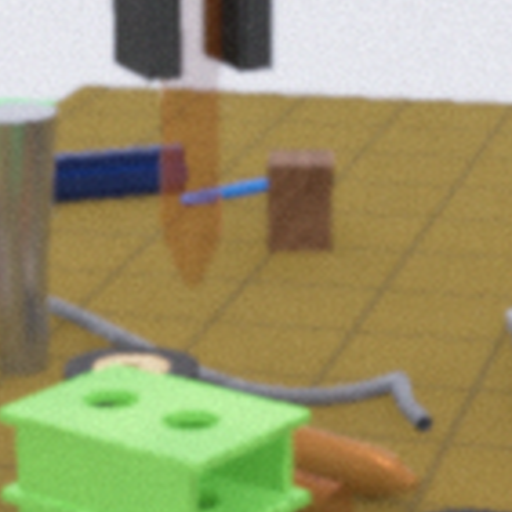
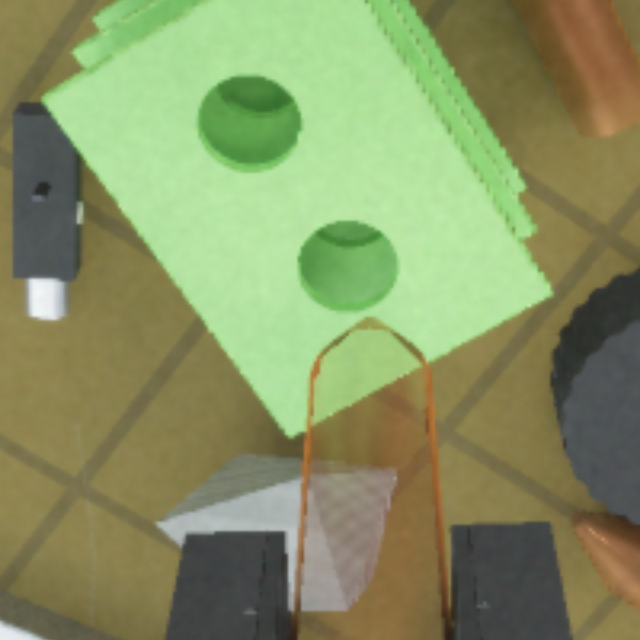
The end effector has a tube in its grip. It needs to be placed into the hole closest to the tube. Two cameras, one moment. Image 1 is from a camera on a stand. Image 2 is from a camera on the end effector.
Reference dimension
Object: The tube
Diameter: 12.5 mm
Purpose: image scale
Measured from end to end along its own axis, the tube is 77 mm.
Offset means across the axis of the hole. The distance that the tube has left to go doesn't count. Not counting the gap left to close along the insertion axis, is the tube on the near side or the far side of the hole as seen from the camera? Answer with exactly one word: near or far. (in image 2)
near
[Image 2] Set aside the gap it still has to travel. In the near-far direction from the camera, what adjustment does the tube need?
Move it farther from the camera.
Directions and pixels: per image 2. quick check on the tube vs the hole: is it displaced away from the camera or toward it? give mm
toward the camera, 6.7 mm
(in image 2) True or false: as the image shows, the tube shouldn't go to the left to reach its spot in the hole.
False
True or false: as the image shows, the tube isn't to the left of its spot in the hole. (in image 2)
True
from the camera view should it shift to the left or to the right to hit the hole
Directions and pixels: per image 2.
to the left
